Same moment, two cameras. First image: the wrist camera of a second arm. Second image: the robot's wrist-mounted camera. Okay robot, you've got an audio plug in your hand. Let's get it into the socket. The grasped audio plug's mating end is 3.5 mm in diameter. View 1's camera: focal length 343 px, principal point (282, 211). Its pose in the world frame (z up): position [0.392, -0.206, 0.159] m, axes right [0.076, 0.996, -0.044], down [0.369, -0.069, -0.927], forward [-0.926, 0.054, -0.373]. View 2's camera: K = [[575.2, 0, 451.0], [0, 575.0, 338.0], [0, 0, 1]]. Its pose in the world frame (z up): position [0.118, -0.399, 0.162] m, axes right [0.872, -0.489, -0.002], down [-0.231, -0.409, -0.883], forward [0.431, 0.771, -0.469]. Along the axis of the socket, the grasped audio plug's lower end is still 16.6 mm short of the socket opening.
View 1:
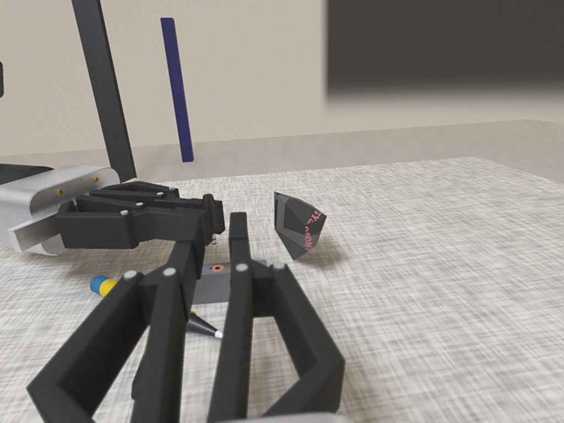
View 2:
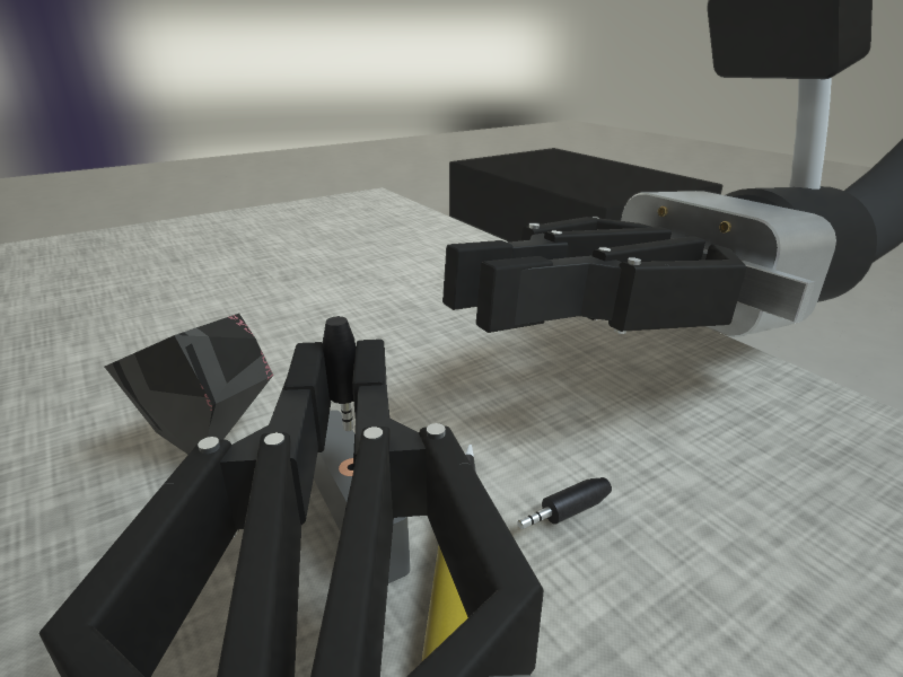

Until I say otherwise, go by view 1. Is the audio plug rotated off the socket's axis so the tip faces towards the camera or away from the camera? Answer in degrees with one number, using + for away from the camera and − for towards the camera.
0

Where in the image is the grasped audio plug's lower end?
(214, 248)

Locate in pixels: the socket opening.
(217, 268)

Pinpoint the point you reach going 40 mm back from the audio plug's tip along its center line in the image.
(207, 197)

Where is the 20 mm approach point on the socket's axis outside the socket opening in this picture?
(214, 244)

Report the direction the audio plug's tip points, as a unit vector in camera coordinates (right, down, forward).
[0.05, 0.93, 0.37]

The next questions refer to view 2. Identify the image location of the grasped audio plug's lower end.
(348, 429)

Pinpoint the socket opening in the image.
(352, 467)

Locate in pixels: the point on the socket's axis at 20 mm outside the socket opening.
(347, 421)

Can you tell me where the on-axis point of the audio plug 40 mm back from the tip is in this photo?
(336, 325)

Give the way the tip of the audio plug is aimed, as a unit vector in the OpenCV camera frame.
[0.00, 0.88, 0.48]

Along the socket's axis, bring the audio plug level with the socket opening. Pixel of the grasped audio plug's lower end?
(352, 467)

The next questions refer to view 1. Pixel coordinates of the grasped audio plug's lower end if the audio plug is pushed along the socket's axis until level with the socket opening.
(217, 268)
